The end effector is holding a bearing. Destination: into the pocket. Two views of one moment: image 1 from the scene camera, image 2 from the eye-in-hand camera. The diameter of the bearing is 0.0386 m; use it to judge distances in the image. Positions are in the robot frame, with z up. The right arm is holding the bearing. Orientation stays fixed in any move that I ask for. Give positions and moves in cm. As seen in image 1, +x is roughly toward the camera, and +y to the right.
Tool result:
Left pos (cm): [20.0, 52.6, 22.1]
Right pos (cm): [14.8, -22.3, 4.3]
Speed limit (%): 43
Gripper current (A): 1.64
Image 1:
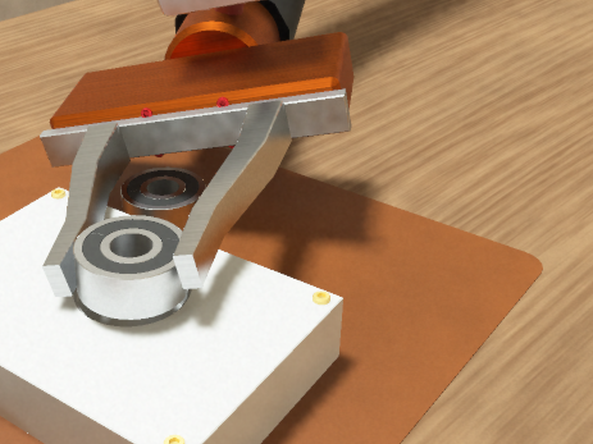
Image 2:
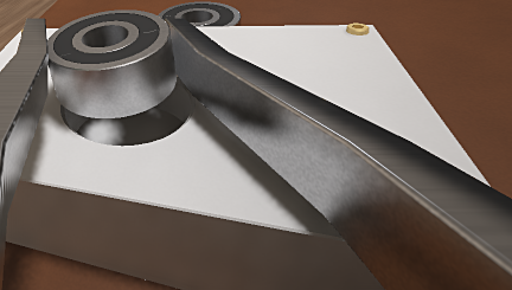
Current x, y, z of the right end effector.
[14.8, -22.3, 4.3]

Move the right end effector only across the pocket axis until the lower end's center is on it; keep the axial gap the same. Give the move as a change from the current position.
[-0.5, 0.0, 0.0]

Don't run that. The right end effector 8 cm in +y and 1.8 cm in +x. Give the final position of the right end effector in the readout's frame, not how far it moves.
[16.6, -14.3, 4.3]
